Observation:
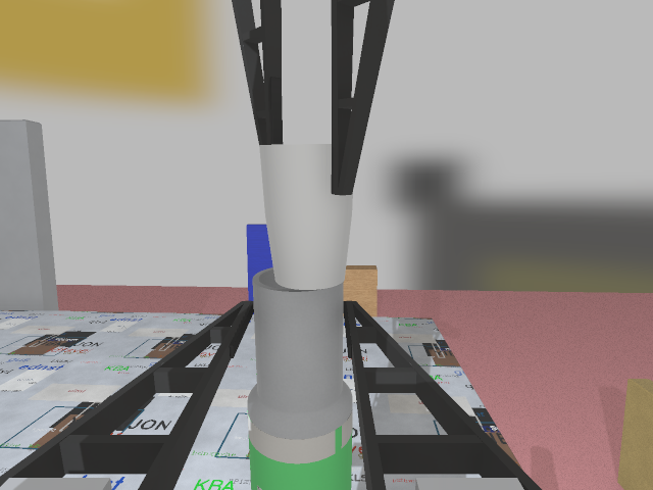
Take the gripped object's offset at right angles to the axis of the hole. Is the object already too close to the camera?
Yes
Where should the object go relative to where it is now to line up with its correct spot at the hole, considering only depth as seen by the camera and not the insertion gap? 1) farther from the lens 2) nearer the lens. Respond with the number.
1
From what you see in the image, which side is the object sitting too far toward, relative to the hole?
The right
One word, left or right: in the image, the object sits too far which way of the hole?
right
